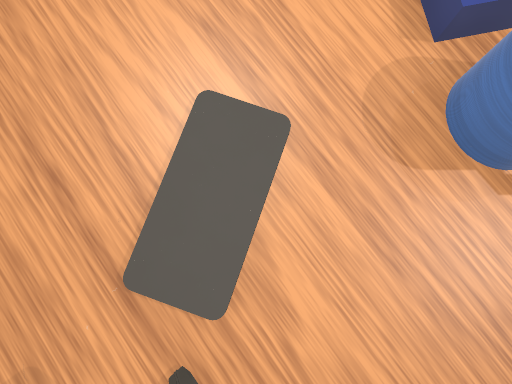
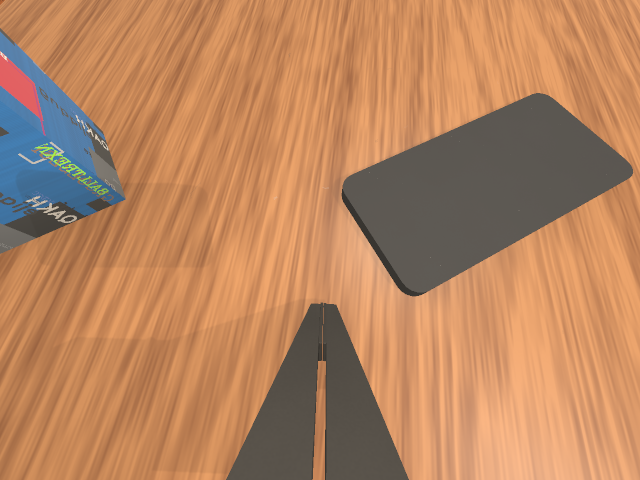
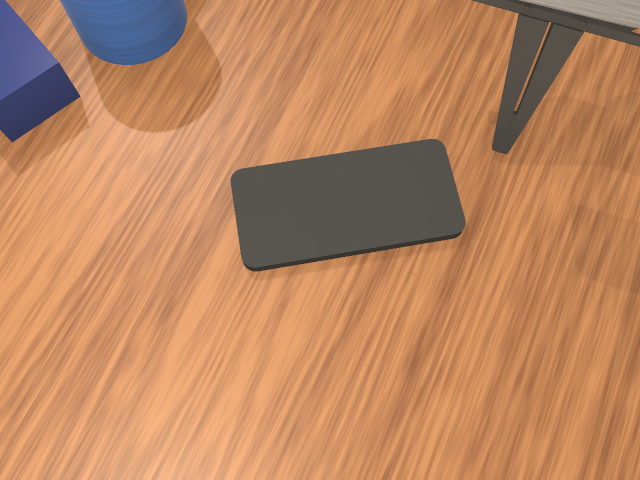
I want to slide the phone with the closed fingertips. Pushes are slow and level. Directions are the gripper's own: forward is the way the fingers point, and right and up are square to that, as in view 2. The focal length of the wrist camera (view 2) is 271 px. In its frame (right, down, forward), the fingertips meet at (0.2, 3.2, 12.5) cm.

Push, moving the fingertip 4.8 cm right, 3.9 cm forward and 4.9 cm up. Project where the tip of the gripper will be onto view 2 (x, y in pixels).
(415, 195)

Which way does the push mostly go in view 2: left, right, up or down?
up

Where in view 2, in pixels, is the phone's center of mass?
(484, 181)

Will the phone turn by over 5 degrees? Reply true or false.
true

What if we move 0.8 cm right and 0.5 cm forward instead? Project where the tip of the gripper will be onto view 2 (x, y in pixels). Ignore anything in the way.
(339, 305)

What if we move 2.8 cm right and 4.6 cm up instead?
(393, 213)

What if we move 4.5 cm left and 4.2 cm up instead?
(218, 217)
